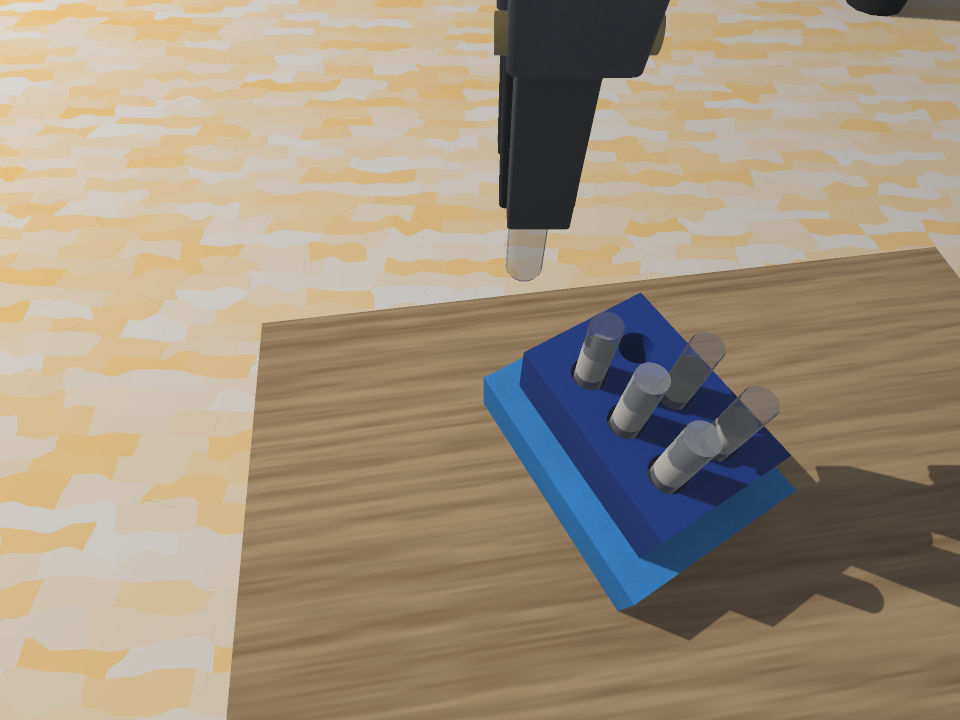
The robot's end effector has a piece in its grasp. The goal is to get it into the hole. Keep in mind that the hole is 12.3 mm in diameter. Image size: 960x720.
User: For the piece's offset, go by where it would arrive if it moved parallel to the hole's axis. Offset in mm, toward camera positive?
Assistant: 13.9 mm
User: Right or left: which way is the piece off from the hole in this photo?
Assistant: It's off to the left.
